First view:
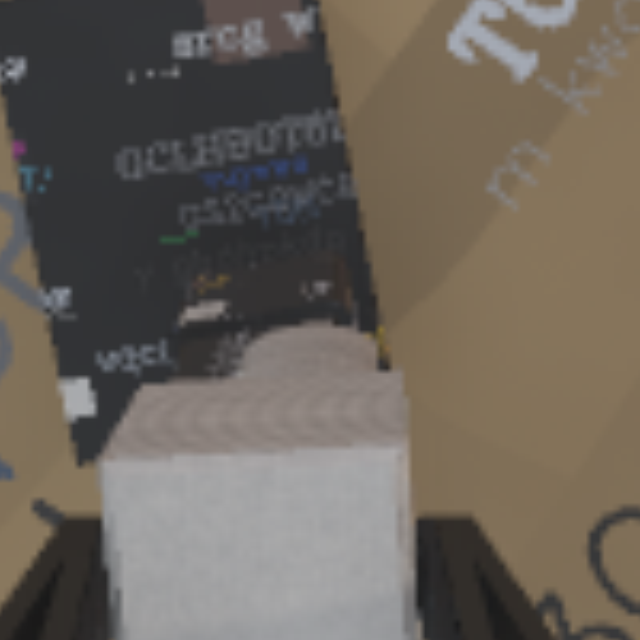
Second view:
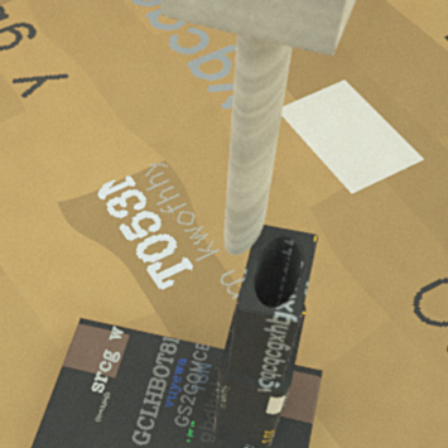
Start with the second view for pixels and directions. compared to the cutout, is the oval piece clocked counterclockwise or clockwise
clockwise
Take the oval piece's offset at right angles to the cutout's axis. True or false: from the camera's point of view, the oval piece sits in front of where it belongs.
False
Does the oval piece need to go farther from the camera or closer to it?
Closer to the camera, by 8.5 mm.
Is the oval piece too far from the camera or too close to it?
Too far from the camera, by 8.5 mm.
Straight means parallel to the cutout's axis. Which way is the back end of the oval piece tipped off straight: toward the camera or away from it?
The back end is tipped toward the camera.
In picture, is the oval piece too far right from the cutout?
No
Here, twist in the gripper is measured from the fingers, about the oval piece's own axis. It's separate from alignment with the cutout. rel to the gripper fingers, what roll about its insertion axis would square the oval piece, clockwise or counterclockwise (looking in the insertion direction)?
clockwise
